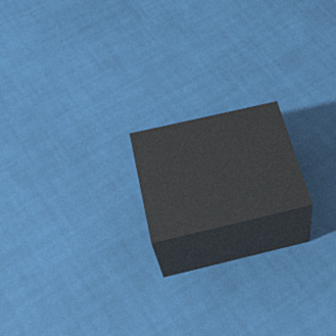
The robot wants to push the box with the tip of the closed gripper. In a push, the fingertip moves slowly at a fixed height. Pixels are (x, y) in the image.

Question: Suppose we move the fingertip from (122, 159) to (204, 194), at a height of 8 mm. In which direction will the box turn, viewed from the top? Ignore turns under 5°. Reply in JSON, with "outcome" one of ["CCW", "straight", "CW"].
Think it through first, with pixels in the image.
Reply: In the image, it goes mostly right.
The center of mass is at (220, 188). Projected to the push's height, it's at (222, 201).
The push's line passes through the center of mass.
Pushing right, through the center of mass, slides it with almost no turn.
Answer: {"outcome": "straight"}
